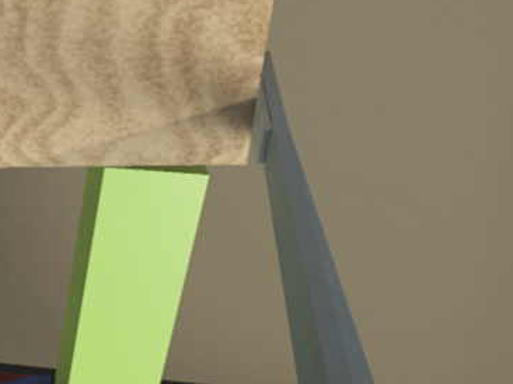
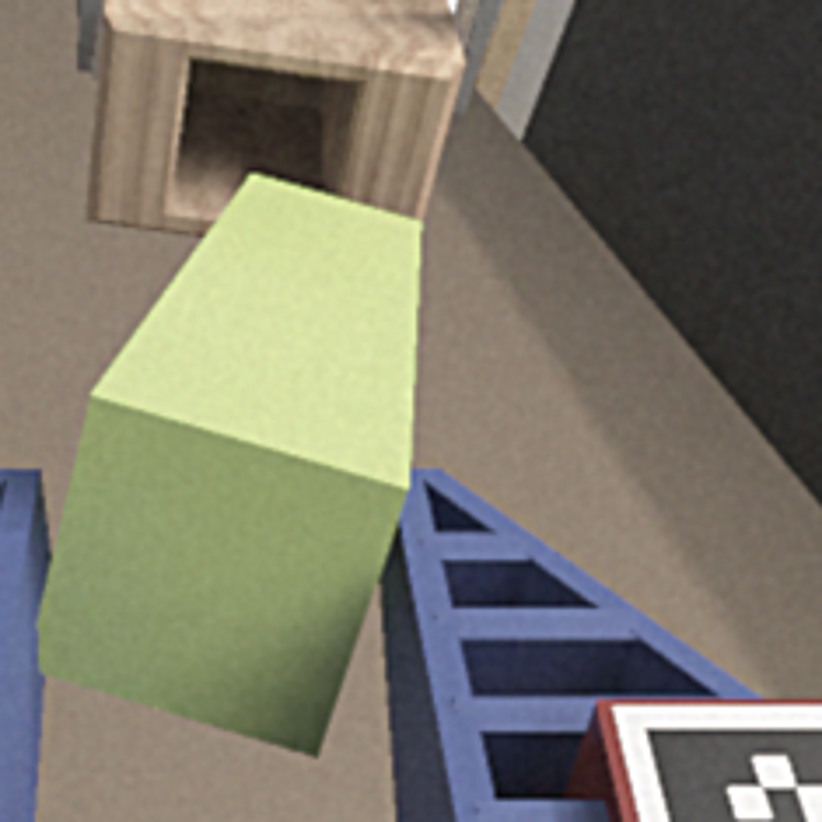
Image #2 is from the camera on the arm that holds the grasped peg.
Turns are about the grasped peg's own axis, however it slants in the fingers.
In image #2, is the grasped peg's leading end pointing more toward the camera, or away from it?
away
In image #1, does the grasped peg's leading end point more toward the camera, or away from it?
toward
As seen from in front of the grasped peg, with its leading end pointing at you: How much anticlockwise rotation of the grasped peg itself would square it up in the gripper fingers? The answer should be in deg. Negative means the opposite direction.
-14
